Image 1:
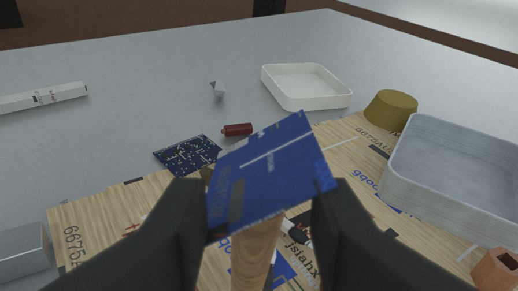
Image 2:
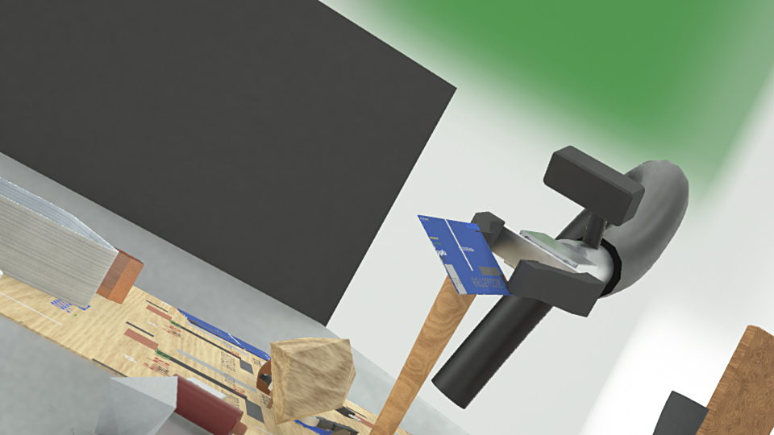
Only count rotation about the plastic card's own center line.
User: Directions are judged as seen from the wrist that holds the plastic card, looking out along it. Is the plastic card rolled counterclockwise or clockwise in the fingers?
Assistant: counterclockwise
